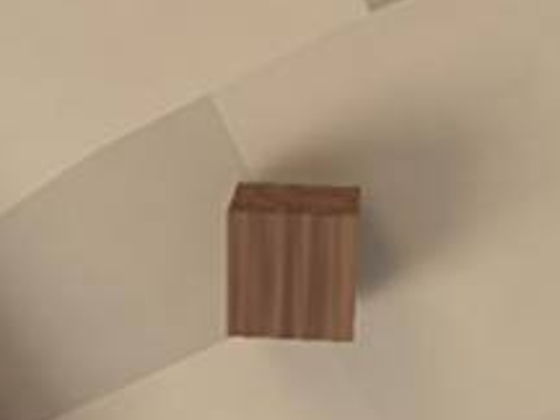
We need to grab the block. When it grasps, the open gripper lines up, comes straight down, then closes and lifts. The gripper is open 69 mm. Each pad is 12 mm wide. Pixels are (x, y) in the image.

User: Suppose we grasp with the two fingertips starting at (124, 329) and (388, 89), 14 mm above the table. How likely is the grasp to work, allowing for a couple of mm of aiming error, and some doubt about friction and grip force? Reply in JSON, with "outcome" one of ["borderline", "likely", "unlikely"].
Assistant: {"outcome": "unlikely"}
